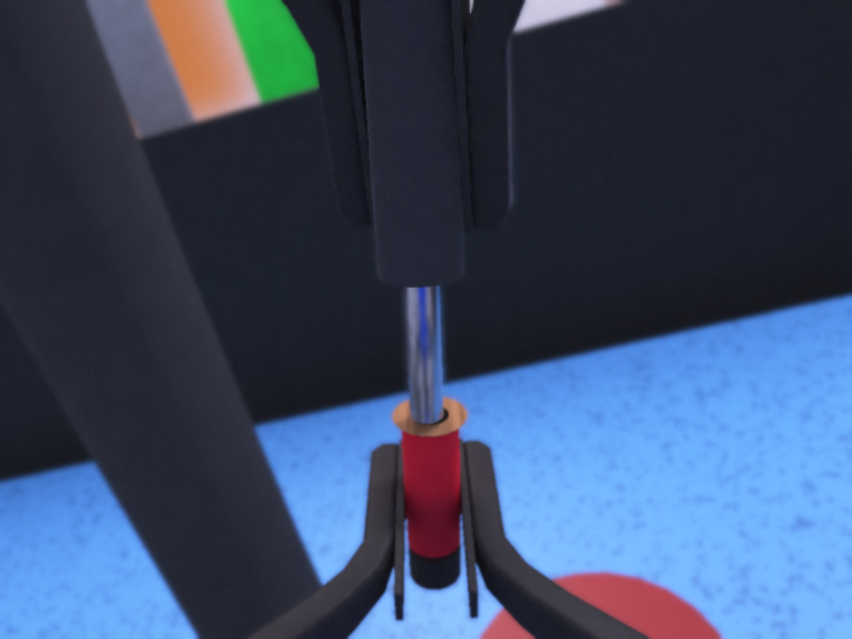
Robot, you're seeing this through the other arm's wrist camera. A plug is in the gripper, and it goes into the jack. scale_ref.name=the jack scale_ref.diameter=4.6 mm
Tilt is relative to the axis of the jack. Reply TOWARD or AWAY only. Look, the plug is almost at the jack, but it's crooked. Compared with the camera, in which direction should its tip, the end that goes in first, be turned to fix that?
AWAY
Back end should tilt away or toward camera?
toward
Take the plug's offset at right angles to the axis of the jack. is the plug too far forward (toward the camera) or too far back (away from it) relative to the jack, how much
too far forward, 1.3 mm
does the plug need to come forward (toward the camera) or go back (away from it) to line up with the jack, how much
back, 1.3 mm
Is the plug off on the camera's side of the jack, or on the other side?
the camera's side
